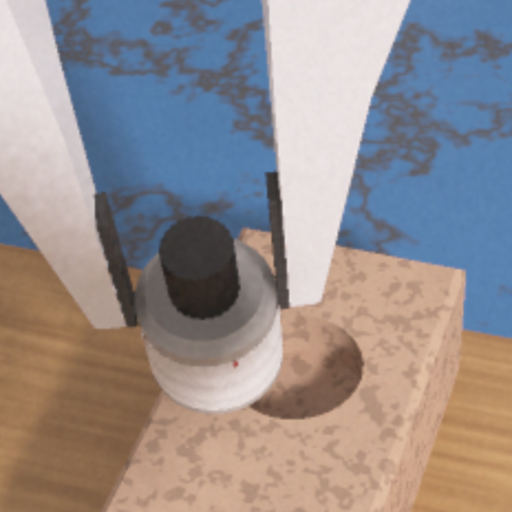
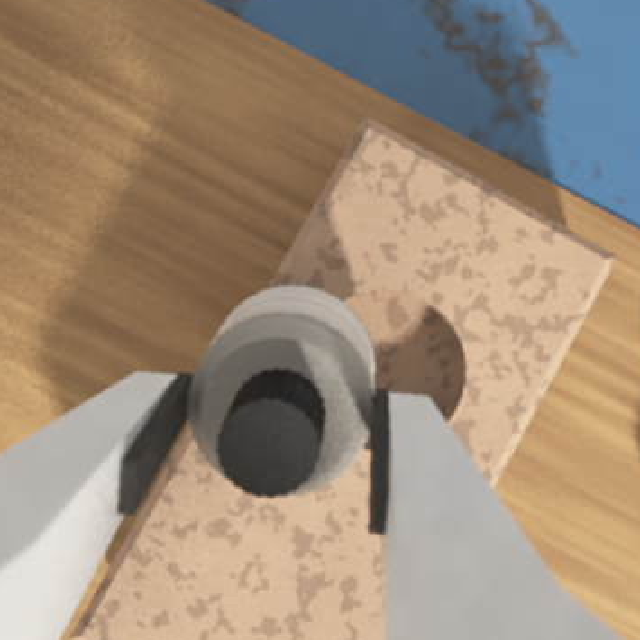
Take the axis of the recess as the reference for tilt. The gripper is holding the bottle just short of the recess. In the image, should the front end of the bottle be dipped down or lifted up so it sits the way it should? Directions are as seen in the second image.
down

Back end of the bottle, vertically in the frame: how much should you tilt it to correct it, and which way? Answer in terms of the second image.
12°, up

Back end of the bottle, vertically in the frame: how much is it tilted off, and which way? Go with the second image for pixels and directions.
12°, down

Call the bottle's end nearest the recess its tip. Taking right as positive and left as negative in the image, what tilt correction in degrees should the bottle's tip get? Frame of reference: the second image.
-2°

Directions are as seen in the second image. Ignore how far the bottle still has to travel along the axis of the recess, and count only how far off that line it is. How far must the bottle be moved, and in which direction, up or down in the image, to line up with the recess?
2 mm down

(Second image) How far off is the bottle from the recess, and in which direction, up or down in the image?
2 mm up

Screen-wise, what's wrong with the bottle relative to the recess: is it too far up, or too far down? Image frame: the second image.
It's too far up on the screen.

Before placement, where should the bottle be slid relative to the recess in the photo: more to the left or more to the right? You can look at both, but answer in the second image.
It should be slid more to the right.
